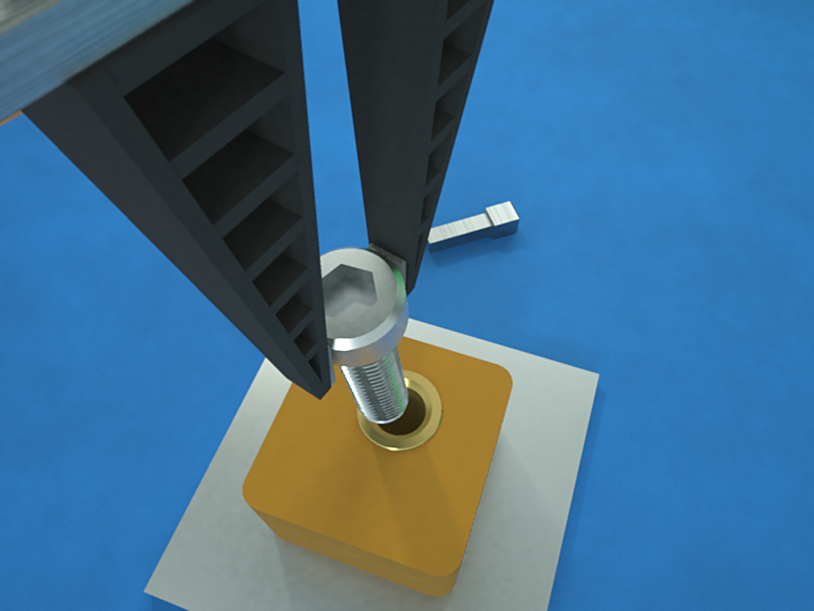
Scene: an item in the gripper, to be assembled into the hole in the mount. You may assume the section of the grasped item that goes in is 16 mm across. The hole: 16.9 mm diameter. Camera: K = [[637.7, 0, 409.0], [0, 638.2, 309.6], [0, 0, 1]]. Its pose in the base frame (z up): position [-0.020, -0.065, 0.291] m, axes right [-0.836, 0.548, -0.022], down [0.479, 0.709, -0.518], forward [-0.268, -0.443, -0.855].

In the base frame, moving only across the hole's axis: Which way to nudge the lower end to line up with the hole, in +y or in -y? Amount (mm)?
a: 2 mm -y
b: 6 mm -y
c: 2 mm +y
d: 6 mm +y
c
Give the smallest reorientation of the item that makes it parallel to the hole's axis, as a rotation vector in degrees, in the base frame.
[2, -5, 0]
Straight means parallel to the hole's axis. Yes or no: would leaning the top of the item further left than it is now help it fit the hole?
no
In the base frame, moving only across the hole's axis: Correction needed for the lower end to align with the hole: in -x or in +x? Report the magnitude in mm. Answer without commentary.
-x, 4 mm
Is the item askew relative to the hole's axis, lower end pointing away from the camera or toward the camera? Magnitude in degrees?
away, 4.1°
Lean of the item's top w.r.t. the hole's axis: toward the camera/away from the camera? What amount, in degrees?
toward, 4.1°
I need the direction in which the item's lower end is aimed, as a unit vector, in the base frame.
[-0.09, -0.04, -1.00]
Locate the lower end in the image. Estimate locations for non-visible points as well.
[383, 399]
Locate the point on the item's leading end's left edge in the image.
[359, 403]
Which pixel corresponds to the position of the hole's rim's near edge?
[402, 433]
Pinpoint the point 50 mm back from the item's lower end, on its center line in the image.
[359, 331]
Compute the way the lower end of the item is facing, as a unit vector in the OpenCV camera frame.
[0.07, 0.45, 0.89]
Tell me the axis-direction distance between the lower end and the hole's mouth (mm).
8 mm
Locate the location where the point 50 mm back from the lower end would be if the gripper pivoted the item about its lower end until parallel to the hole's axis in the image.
[371, 316]
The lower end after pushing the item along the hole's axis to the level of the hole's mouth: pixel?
[384, 409]
